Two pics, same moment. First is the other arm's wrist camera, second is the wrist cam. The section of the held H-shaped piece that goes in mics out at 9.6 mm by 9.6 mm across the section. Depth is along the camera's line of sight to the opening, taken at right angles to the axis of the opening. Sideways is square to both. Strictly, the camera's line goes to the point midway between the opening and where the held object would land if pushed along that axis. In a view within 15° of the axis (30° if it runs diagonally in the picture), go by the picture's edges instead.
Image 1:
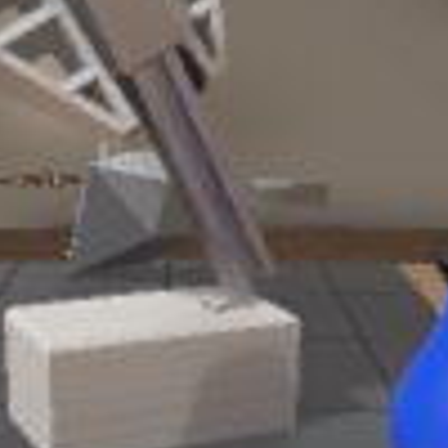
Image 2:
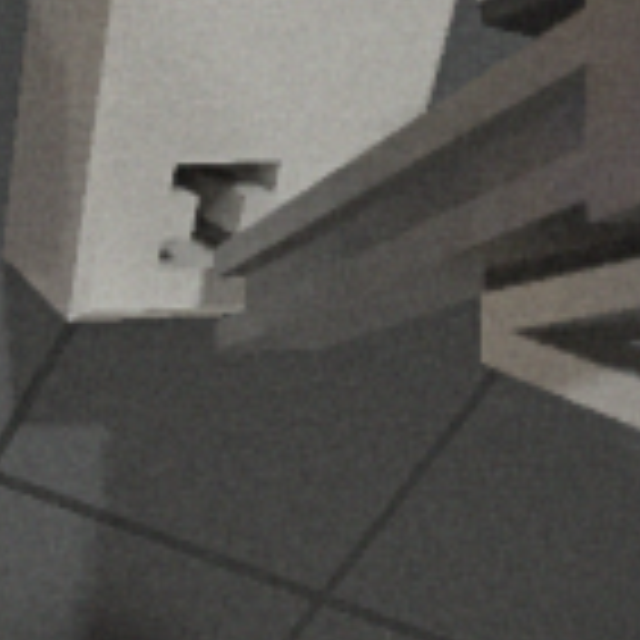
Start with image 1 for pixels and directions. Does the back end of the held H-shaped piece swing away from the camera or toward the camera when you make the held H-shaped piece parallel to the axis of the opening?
Away
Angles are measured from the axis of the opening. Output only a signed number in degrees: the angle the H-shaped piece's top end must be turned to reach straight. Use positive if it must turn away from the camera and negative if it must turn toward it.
20
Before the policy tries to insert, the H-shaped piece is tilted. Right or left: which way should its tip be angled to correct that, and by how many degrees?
Left, 22 degrees
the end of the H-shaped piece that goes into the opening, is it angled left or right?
right
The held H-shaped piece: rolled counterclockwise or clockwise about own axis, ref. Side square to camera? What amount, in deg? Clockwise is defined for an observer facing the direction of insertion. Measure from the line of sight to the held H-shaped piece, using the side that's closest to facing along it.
Can't tell exactly from this view: probably between 19 degrees clockwise and 28 degrees counterclockwise. A closer look or another angle would help.
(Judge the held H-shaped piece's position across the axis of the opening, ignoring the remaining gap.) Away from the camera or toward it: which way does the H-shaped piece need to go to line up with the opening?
toward
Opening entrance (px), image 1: [228, 306]
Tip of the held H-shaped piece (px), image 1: [248, 278]
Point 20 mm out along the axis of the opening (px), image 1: [228, 211]
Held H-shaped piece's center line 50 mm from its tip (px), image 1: [151, 76]
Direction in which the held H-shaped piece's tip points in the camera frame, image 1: [0.44, 0.72, 0.54]
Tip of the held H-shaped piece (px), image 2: [265, 299]
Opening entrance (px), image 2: [217, 216]
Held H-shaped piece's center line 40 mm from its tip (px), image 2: [532, 172]
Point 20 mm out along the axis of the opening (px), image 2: [328, 279]
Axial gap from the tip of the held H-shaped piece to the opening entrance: 4.3 mm
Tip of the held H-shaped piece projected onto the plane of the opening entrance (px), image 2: [244, 286]
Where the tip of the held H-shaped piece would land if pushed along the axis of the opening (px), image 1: [248, 298]
